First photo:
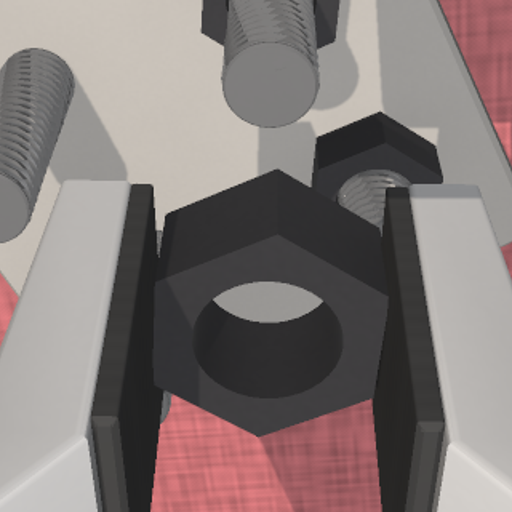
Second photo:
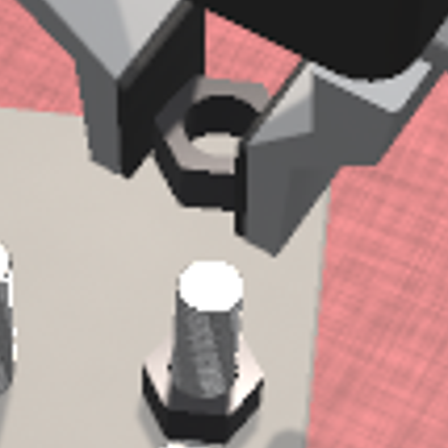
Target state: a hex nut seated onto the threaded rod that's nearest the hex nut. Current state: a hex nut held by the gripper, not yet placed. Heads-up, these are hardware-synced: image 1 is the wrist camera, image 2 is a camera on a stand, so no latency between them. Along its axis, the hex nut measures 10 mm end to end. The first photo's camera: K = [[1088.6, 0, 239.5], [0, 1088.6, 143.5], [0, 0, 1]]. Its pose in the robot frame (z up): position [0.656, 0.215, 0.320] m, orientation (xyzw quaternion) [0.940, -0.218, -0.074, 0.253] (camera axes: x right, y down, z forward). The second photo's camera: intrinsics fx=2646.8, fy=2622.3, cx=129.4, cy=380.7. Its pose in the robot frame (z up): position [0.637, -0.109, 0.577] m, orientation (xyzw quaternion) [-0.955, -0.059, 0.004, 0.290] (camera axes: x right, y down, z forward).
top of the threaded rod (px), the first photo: [270, 87]
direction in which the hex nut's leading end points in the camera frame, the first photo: [0.03, -0.51, 0.86]
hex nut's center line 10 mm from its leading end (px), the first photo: [267, 340]
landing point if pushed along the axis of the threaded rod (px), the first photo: [270, 92]
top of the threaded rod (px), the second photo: [210, 286]
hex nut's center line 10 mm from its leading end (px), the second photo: [222, 125]
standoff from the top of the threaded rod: 34.9 mm
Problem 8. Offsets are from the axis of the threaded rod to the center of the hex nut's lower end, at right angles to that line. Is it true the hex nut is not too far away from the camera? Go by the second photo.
Yes
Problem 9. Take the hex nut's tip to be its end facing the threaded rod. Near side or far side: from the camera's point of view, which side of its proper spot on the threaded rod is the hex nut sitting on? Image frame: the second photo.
Near side
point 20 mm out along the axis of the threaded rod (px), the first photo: [269, 176]
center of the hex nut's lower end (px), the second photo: [219, 164]
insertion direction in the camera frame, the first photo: [0.03, -0.51, 0.86]
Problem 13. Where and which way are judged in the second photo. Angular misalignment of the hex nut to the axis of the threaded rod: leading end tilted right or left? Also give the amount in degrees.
0 degrees
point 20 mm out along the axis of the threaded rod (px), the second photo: [216, 216]
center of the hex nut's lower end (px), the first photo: [268, 268]
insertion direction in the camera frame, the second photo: [-0.03, 0.55, 0.83]
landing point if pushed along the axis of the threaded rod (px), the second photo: [208, 288]
